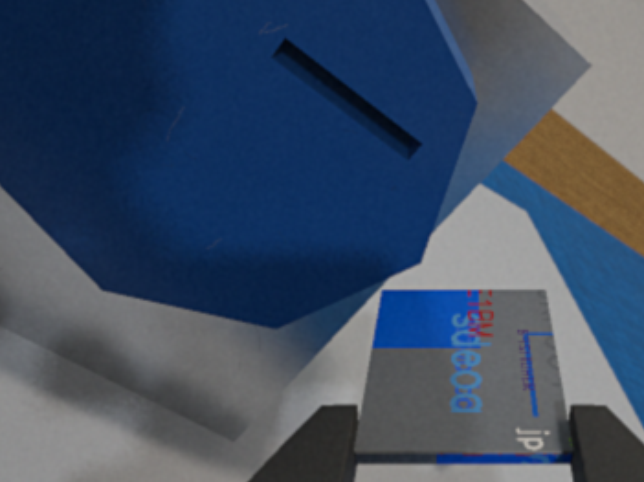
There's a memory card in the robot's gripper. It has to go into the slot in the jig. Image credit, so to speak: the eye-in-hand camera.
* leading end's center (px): (463, 294)
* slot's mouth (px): (349, 102)
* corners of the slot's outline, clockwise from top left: (285, 37), (422, 144), (408, 160), (270, 57)
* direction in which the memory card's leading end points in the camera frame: [0.00, -0.55, 0.83]
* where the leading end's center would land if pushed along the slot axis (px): (457, 226)
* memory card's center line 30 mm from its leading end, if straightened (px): (477, 446)
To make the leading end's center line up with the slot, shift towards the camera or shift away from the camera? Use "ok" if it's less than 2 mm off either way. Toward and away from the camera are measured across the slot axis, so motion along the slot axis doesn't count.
towards
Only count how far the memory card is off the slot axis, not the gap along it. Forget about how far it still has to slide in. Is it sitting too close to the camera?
No
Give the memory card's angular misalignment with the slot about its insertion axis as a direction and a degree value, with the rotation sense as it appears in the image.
anticlockwise 41 deg
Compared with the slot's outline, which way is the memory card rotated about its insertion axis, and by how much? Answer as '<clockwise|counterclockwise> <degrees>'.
counterclockwise 41
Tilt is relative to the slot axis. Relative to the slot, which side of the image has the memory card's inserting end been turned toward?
Right
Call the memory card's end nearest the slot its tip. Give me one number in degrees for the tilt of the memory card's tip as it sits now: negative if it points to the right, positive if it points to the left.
-3°
